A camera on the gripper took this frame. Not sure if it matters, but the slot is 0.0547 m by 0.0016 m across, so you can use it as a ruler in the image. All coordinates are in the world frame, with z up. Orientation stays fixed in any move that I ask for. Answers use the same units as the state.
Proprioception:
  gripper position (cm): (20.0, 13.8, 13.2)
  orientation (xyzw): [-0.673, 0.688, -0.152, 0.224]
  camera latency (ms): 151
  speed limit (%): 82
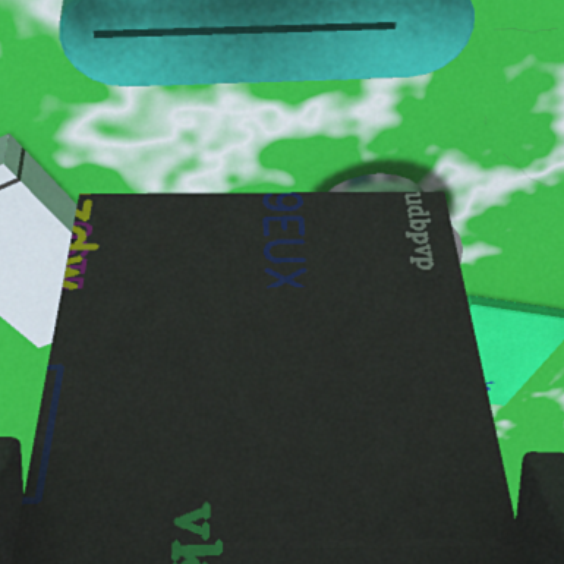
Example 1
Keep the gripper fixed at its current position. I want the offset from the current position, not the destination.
(0.0, 0.0, 0.0)
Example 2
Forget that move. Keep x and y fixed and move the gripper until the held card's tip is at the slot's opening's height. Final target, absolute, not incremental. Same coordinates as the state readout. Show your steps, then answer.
Now at (20.0, 13.8, 13.2)
Move by (0.0, 0.0, -4.2)
x: 20.0 + 0.0 = 20.0
y: 13.8 + 0.0 = 13.8
z: 13.2 - 4.2 = 9.0
Answer: (20.0, 13.8, 9.0)
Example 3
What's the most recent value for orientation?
[-0.673, 0.688, -0.152, 0.224]
